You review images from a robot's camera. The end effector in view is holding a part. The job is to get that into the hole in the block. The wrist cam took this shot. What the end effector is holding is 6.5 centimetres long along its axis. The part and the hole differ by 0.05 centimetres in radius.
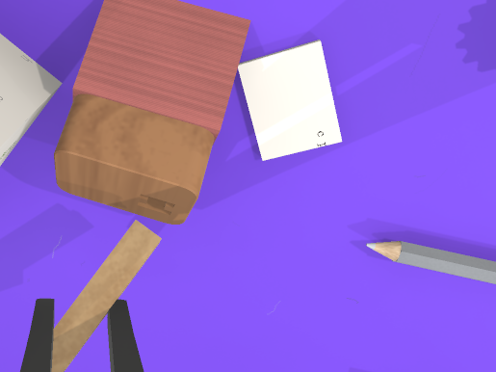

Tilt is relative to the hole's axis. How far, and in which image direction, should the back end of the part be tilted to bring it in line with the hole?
20° to the right
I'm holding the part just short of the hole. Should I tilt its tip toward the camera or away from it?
Away from the camera.
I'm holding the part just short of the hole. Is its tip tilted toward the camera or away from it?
Toward the camera.
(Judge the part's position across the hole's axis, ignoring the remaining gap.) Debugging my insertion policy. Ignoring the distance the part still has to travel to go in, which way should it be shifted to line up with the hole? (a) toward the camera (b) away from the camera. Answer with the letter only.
a
